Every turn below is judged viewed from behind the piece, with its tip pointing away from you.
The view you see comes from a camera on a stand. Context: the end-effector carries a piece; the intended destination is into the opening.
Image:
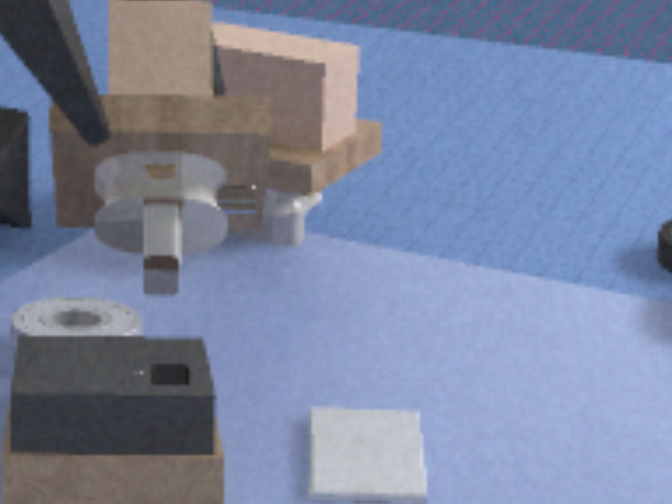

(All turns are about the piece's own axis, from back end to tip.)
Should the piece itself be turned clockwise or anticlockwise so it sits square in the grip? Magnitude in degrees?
30 deg clockwise

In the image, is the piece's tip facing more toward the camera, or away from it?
toward
